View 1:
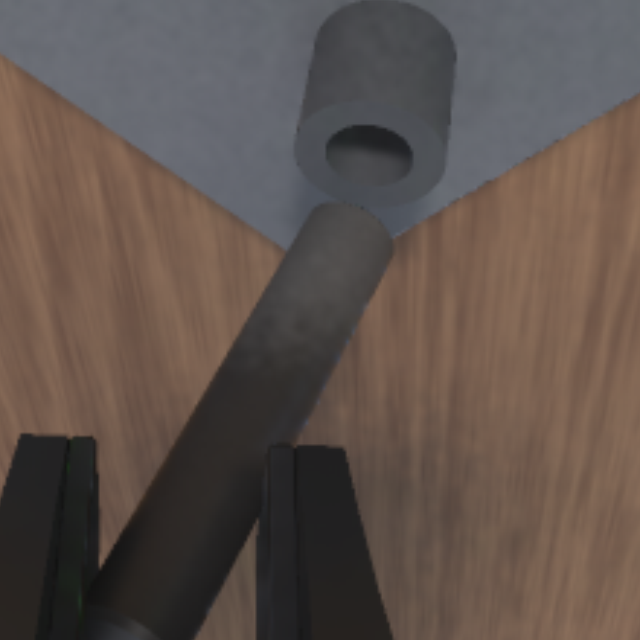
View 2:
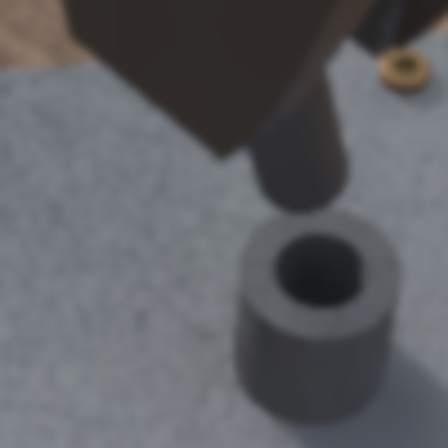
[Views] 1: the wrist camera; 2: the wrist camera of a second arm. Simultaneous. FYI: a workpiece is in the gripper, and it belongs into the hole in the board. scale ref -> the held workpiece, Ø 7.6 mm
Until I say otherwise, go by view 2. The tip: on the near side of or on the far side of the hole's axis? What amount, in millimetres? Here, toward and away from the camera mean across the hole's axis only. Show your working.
View 2: tip at (303, 175), hole at (320, 270)
View 1: tip at (353, 231), hole at (369, 156)
Let g be the gap along the axis, d the offset away from view 2's camera, and s the offset to the right in view 2
s ≈ -2.3 mm
In view 2 it looks 7.4 mm out along the axis: 0.58 g + 0.82 d + 0.01 s = 7.4
In view 1 it looks 6.2 mm out along the axis: 0.72 g - 0.42 d + 0.55 s = 6.2
Solving: g = 11.1 mm, d = 1.2 mm
=> far side, 1.2 mm
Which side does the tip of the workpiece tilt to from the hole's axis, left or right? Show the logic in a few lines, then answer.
Tip at (303, 175)
10 mm back along its center line: (288, 119)
If it were straight, that would be at (311, 97)
The difference has a component of 20.7 px left
At about 13.13 px/mm, that's 20.7 / 13.13 = 1.6 mm
Its back end leans asin(1.6 / 10) = 9° that way, so its tip points right
=> right
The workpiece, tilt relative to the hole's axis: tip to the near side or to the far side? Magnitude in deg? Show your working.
Tip at (303, 175)
10 mm back along its center line: (288, 119)
If it were straight, that would be at (311, 97)
The difference has a component of 22.2 px to the near side
At about 10.16 px/mm, that's 22.2 / 10.16 = 2.2 mm
Its back end leans asin(2.2 / 10) = 13° that way, so its tip points to the far side
=> far side, 13°
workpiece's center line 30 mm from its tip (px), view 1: (183, 538)
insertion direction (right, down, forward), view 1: [0.19, -0.69, 0.70]
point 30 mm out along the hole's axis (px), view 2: (349, 38)
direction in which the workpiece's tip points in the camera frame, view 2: [0.24, 0.43, 0.87]
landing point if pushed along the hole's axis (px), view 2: (294, 255)
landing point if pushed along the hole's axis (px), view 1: (368, 135)
